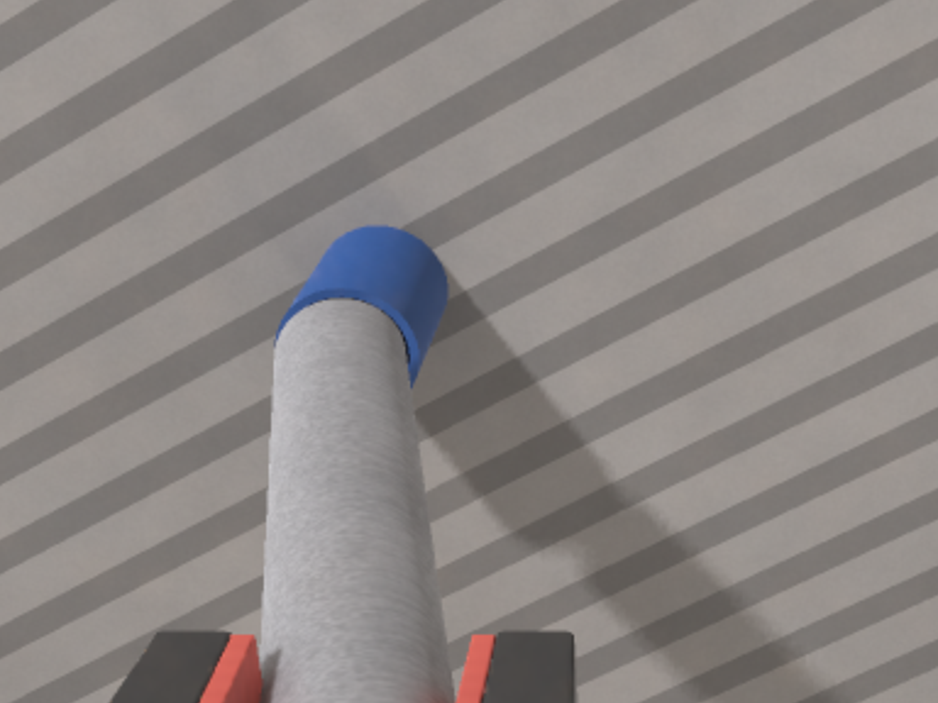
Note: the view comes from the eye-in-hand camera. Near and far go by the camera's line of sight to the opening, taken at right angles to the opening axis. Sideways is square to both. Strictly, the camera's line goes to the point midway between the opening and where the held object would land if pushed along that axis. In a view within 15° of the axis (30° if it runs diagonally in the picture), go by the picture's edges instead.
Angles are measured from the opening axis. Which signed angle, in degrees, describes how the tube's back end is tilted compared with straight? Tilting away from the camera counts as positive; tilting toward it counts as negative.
-8°

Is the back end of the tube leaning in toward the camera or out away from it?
toward

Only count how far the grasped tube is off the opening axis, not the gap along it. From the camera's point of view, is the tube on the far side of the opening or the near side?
The near side

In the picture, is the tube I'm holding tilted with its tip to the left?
Yes

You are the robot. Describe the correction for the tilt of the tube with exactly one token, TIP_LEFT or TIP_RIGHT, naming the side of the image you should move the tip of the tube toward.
TIP_RIGHT

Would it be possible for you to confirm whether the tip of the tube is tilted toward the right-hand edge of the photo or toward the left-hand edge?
It is tilted toward the left-hand edge.
